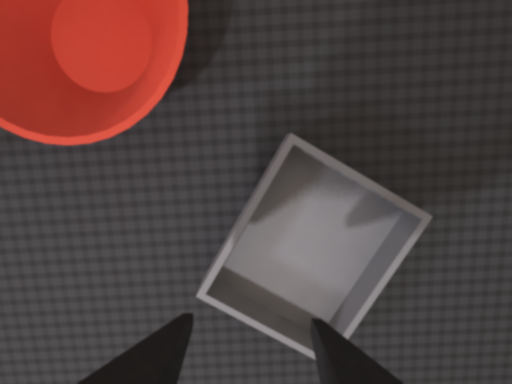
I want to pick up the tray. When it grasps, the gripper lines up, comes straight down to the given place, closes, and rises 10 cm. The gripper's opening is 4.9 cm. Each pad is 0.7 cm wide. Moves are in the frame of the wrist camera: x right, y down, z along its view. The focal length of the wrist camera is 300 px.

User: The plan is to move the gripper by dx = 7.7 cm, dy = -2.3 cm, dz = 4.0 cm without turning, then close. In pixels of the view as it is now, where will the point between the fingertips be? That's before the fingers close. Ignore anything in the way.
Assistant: (392, 248)

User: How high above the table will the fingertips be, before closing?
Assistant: 2.1 cm

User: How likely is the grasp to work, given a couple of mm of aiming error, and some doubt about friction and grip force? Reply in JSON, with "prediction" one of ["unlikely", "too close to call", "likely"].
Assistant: {"prediction": "too close to call"}

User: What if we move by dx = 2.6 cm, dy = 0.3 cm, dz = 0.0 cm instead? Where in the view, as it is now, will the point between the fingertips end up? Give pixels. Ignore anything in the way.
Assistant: (315, 329)

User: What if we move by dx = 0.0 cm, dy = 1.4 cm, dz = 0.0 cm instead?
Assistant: (251, 355)

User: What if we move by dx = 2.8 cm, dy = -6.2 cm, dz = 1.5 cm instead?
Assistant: (312, 175)

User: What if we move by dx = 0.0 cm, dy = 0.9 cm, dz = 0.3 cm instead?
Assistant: (252, 339)

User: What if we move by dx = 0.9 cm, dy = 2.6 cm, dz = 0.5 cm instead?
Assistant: (272, 376)

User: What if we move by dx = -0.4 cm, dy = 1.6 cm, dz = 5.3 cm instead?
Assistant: (247, 309)

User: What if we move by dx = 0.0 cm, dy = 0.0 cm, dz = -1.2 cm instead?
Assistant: (251, 335)
